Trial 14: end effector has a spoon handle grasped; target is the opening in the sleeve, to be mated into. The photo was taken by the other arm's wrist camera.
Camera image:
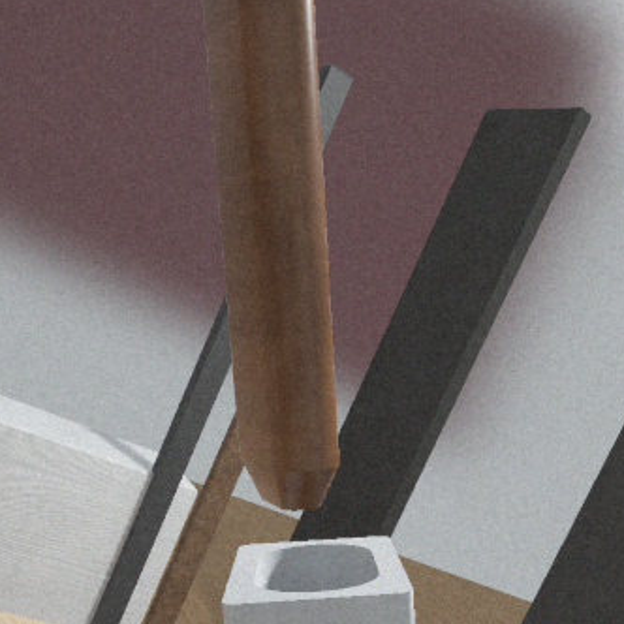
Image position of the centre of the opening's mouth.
(316, 565)

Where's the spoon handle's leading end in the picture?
(290, 501)

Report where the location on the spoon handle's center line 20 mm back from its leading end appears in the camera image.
(275, 280)

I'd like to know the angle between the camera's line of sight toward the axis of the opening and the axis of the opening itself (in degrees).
78

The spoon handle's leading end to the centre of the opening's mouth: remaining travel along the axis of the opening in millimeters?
6.3 mm

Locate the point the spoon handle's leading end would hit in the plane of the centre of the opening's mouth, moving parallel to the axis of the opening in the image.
(295, 567)

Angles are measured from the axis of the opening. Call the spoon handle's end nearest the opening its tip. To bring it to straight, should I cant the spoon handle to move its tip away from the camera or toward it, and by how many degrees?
Tip toward the camera, 2°

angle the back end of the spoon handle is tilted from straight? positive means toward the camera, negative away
+2°

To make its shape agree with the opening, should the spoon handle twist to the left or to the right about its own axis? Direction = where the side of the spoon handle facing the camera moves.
Left

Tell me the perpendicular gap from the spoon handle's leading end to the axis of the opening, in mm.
2.0
